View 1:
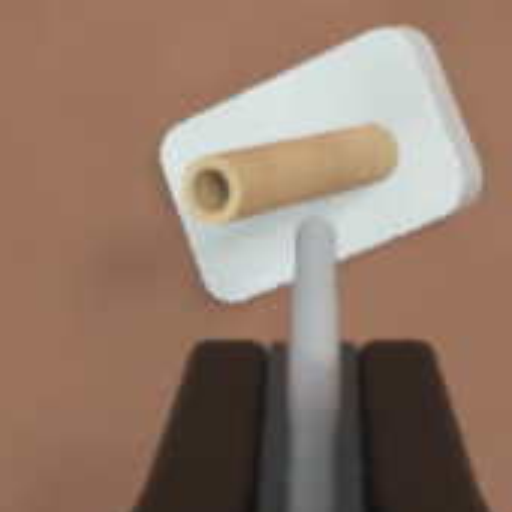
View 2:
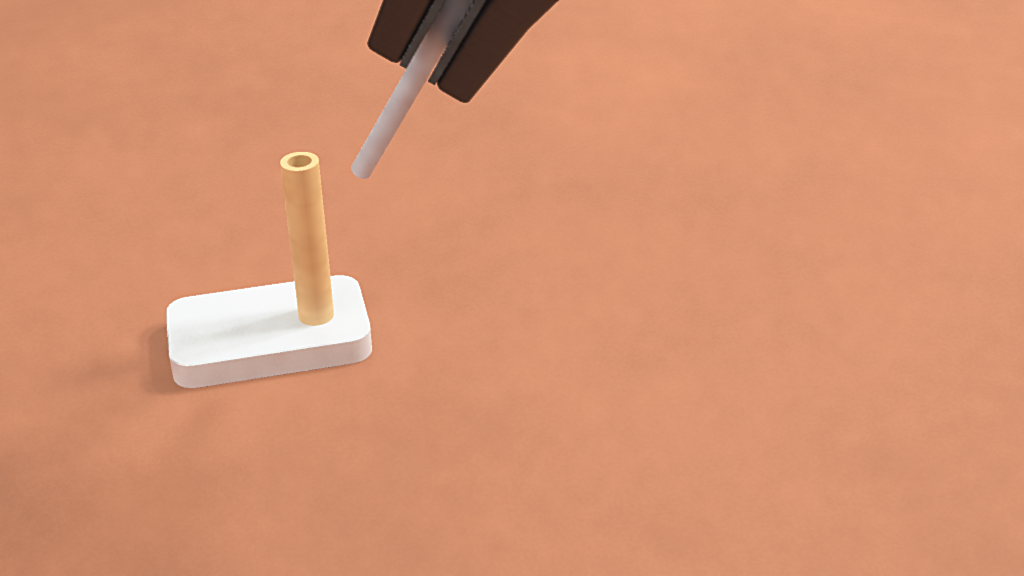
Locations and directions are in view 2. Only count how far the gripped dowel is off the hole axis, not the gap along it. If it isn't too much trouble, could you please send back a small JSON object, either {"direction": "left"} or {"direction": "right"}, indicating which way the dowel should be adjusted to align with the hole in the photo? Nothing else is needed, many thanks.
{"direction": "left"}
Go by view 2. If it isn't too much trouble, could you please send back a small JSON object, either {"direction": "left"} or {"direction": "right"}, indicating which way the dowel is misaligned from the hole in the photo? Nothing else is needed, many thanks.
{"direction": "right"}
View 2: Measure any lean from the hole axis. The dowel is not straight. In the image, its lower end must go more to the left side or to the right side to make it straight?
right
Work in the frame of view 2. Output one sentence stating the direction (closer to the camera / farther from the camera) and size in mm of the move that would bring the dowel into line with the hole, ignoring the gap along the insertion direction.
Move it 8.3 mm farther from the camera.
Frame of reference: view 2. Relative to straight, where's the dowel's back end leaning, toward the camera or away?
It's leaning toward the camera.
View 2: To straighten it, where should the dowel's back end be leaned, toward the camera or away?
It should be leaned away from the camera.
